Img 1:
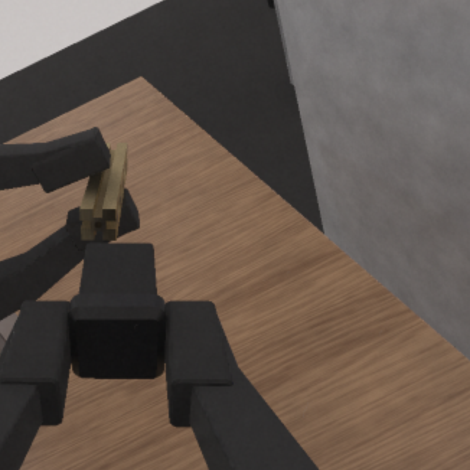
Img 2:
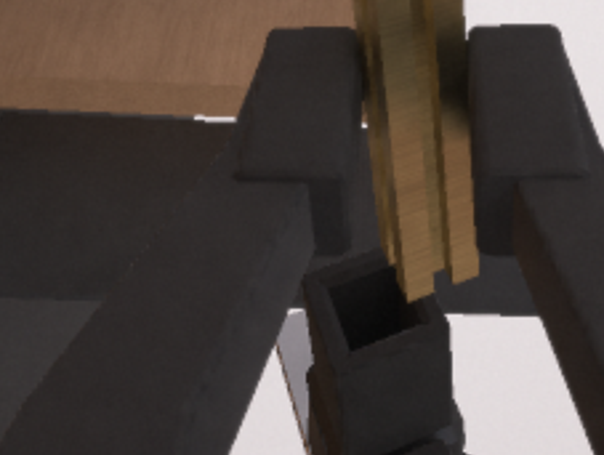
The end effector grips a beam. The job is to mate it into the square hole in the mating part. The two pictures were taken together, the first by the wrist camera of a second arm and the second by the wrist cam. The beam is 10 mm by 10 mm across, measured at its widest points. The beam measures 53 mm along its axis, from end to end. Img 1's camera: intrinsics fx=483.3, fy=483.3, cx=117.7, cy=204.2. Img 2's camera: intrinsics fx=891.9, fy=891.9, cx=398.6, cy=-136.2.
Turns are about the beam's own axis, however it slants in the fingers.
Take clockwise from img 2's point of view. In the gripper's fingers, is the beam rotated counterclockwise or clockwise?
Counterclockwise
